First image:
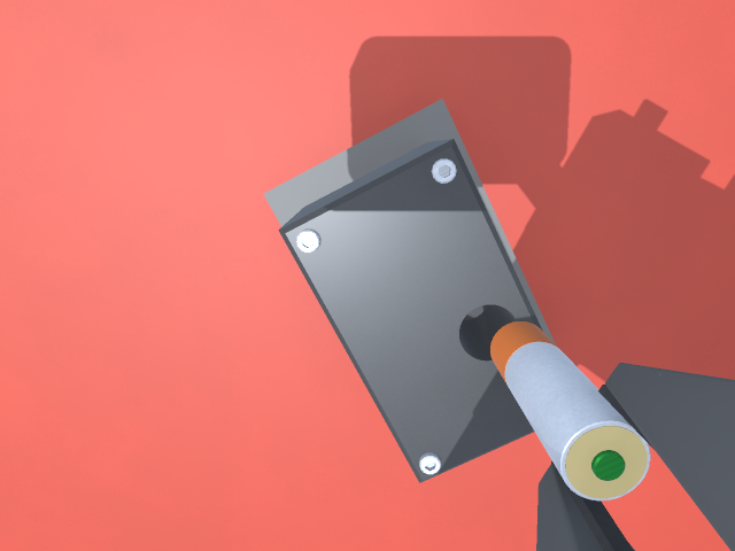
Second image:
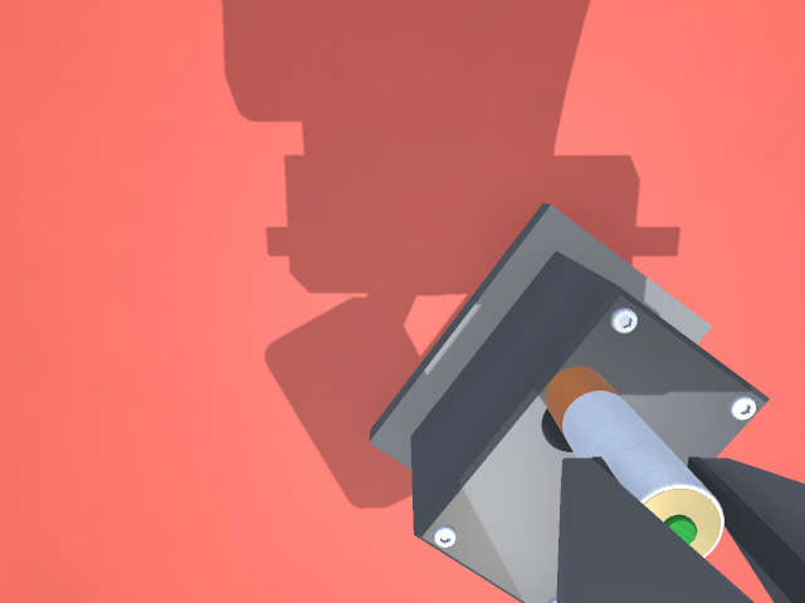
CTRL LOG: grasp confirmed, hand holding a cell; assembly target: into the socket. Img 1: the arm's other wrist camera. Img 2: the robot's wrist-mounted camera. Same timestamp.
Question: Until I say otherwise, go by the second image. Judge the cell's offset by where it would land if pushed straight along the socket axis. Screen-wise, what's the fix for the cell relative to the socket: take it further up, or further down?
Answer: Take it further down on the screen.

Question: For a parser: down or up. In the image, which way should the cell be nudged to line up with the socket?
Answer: down
